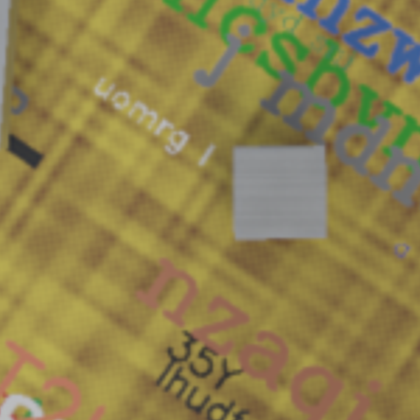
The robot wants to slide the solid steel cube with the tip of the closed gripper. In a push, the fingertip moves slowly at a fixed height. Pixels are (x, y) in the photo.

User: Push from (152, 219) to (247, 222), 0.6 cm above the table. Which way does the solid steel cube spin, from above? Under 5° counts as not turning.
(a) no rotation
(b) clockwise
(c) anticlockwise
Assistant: c
